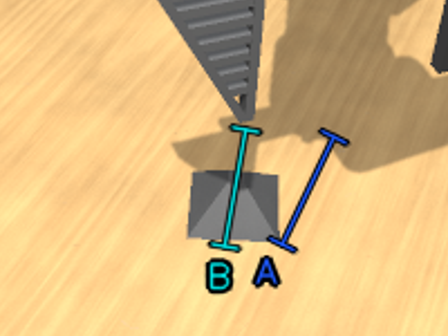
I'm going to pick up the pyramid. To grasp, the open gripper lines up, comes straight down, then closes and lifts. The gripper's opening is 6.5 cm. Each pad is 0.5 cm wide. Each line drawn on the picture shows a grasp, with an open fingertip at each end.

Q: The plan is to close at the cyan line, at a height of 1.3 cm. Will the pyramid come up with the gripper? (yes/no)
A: no
